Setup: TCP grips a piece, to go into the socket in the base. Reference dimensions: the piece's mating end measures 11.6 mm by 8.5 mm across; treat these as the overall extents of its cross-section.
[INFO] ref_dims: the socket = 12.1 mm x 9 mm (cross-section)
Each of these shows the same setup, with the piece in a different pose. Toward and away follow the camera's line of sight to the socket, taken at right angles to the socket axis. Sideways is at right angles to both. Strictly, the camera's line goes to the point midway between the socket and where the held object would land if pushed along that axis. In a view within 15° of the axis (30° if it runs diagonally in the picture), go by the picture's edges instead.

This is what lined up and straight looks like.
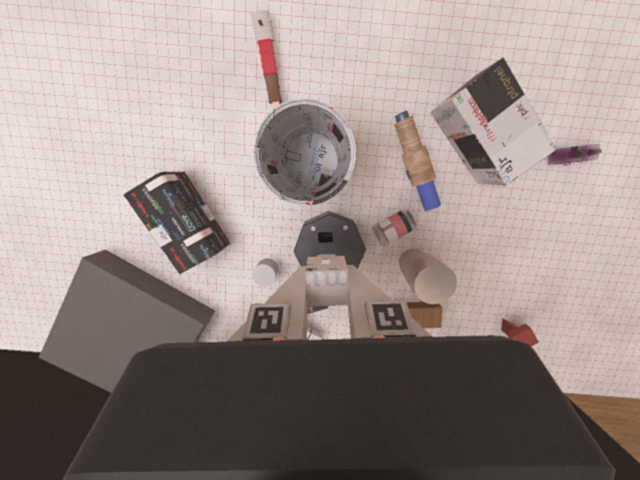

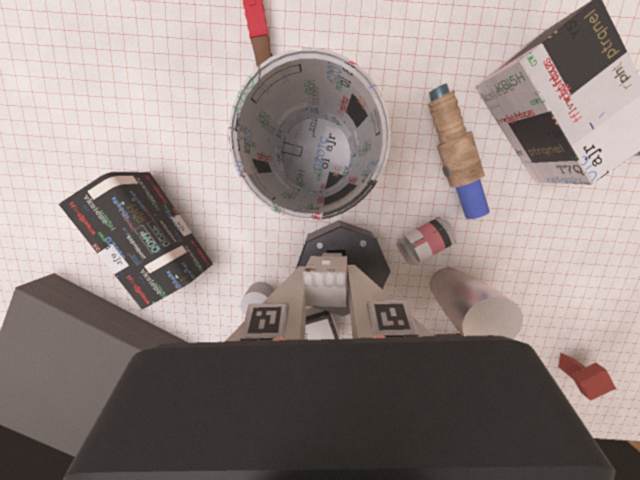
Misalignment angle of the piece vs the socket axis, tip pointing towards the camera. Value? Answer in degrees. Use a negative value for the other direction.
1.2
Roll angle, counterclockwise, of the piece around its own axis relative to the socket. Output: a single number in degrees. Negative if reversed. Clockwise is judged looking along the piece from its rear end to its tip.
-0.6
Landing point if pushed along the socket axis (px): (332, 256)

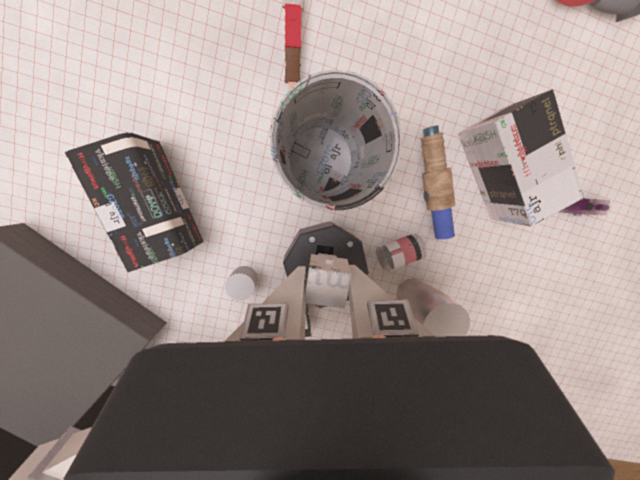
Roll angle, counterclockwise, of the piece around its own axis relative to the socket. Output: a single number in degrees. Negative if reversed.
0.2
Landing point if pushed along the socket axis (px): (322, 251)

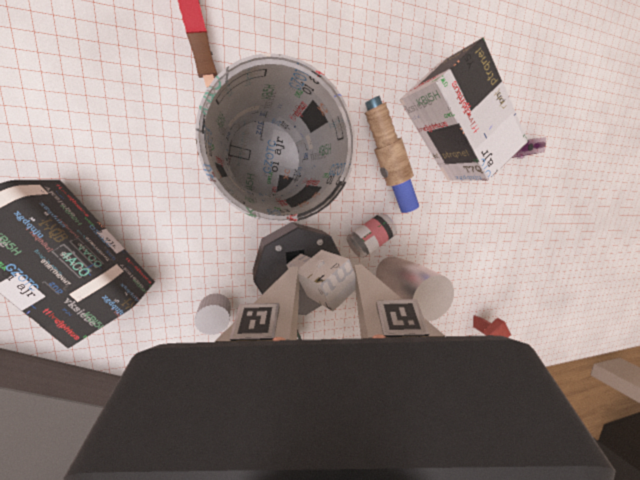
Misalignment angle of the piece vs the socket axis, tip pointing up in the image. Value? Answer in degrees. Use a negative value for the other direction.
-1.0
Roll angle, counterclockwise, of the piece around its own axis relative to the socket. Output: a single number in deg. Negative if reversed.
22.0
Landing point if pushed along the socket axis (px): (292, 258)
